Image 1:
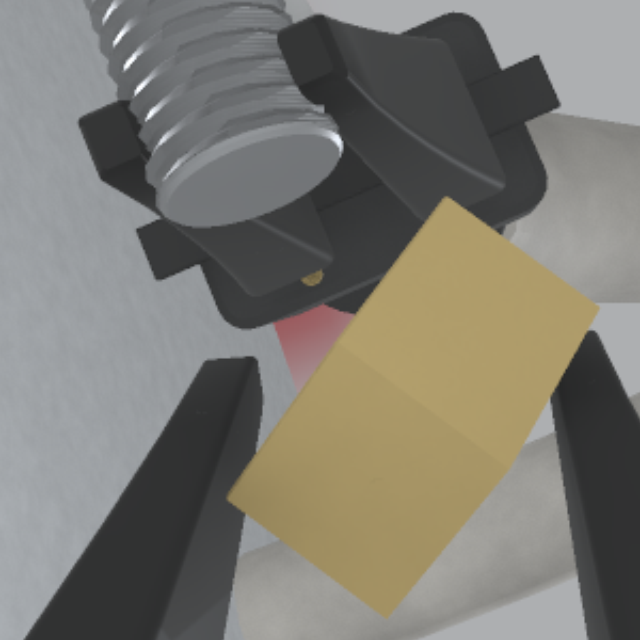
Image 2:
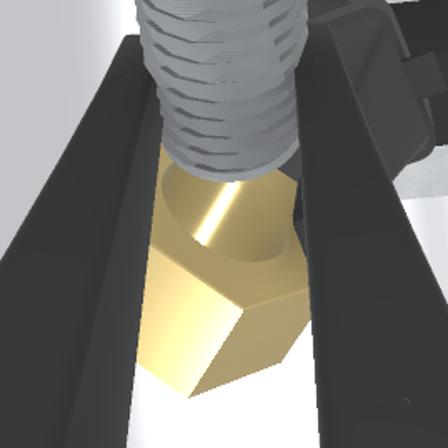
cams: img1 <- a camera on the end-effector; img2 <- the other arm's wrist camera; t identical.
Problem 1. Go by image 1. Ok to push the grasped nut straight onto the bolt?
No. Tilt the grasped nut's tail end 32° to the left and 12° nearer to the camera, pivoting on its leading end. Shift the grasped nut 2.3 mm to the left. Then slide it straight on.
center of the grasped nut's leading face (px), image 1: (340, 343)
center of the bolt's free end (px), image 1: (255, 182)
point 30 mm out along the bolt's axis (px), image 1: (346, 413)
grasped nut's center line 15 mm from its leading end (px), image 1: (447, 422)
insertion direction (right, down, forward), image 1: [-0.39, -0.85, 0.35]
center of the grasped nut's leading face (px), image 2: (226, 206)
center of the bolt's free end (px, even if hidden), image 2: (232, 122)
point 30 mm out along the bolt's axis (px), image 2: (242, 229)
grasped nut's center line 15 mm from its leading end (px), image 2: (189, 267)
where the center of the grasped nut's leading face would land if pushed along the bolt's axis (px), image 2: (218, 123)
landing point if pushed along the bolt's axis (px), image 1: (272, 174)
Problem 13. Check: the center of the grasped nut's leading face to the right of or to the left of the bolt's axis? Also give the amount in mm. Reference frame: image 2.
2.3 mm left
